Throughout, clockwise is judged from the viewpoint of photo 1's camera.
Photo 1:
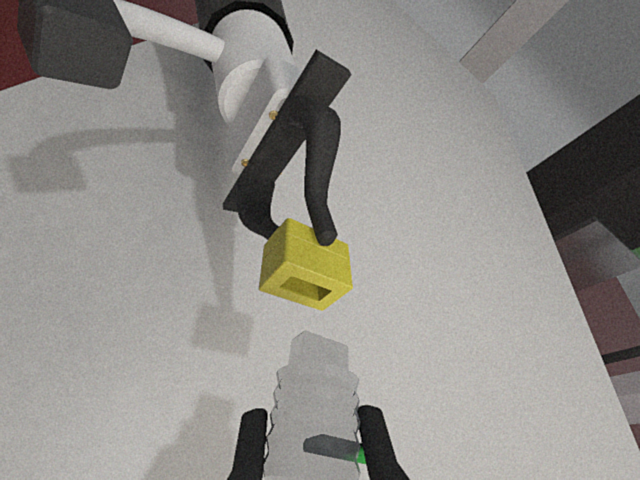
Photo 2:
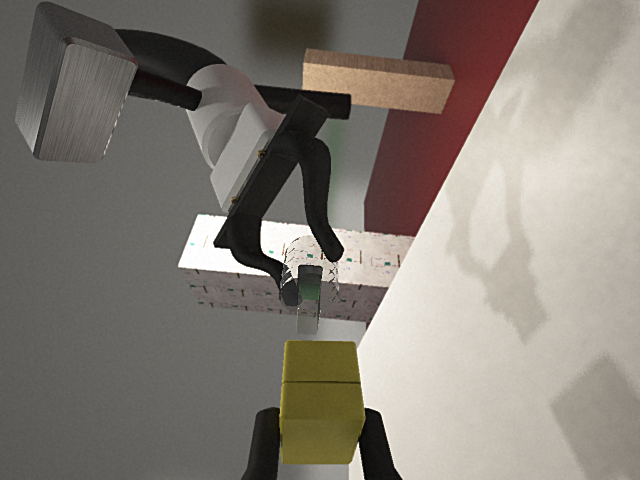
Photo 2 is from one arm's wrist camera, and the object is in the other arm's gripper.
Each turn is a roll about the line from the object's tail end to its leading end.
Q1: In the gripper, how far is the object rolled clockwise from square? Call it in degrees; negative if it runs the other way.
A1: +29
